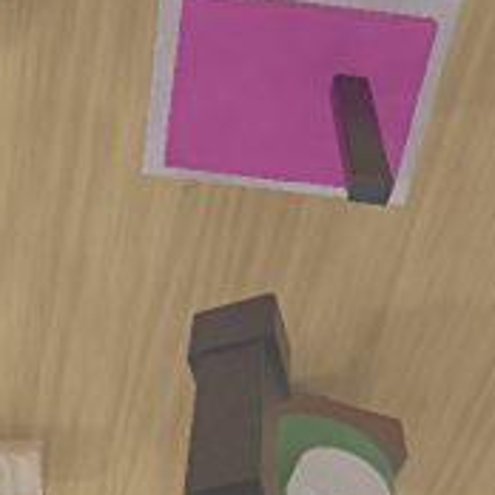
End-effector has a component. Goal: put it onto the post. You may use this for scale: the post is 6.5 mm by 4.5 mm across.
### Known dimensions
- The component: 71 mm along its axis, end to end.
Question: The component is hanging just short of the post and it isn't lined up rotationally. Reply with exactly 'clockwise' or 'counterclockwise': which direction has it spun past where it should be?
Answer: counterclockwise

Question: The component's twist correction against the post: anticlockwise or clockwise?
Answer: The twist correction is clockwise.

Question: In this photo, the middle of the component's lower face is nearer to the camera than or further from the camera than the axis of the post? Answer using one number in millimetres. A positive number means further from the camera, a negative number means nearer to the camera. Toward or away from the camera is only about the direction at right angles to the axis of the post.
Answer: +18

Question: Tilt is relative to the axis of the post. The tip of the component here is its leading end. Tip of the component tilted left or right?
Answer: Right

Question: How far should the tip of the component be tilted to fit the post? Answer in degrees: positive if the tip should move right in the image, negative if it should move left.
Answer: -2.2°

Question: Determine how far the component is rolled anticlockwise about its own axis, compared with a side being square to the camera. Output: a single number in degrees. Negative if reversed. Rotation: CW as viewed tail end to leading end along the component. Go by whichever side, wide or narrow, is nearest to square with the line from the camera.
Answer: +18.8

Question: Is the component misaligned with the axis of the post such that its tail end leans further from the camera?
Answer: no

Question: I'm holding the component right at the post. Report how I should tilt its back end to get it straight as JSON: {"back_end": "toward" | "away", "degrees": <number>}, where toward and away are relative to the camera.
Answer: {"back_end": "away", "degrees": 3.9}

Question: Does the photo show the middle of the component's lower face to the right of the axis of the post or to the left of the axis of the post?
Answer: left

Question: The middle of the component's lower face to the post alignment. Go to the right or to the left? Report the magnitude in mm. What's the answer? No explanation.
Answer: 23 mm right

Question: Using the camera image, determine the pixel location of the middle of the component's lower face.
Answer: [242, 334]

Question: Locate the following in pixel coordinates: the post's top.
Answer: [370, 190]

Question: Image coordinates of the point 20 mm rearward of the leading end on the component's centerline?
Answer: [238, 397]

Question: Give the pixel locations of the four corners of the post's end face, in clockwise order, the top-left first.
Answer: [353, 173], [395, 178], [387, 206], [346, 201]

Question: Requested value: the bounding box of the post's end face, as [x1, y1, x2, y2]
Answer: [346, 173, 395, 206]

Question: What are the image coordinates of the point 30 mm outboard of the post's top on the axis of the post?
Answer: [391, 288]

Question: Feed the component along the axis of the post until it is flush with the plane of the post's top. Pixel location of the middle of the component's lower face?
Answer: [241, 314]

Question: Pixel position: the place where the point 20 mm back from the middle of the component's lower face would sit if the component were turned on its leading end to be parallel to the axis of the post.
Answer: [244, 404]
